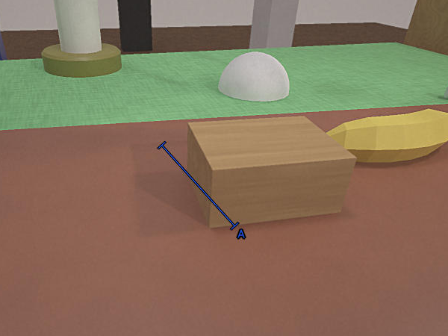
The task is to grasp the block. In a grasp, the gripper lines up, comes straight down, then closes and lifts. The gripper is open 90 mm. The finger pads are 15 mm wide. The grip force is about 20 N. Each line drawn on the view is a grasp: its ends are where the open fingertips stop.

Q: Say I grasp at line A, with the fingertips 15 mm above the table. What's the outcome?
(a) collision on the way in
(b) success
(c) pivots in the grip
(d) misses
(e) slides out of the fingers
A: e
